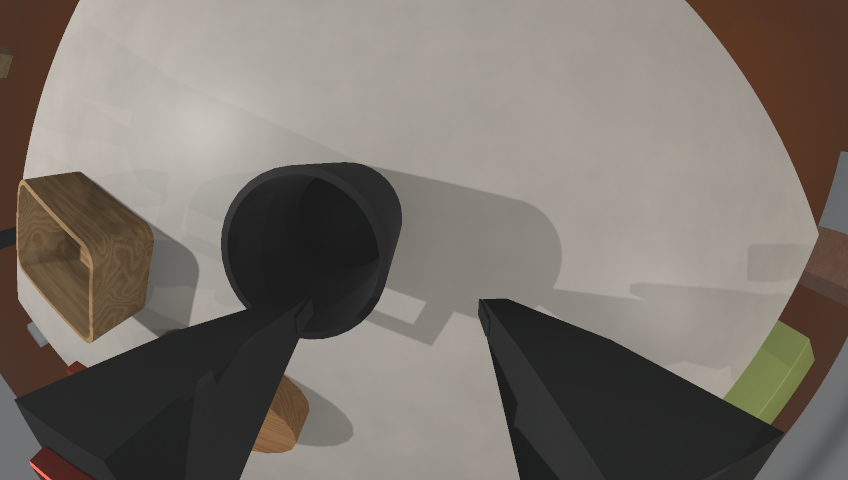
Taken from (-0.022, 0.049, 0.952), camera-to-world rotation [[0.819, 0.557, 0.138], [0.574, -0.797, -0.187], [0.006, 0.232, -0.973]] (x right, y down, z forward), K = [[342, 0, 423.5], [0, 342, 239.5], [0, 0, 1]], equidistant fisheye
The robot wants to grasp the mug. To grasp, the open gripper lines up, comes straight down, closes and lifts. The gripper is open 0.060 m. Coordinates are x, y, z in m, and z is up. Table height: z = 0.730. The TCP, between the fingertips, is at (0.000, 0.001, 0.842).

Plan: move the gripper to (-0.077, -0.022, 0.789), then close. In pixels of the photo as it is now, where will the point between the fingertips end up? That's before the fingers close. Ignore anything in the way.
(258, 216)

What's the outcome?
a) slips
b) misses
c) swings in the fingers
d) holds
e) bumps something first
d

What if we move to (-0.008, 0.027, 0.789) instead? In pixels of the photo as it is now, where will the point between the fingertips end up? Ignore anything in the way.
(420, 213)

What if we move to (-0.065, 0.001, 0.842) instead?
(246, 206)

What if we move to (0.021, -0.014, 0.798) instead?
(420, 316)

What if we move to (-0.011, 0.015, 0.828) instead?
(394, 250)
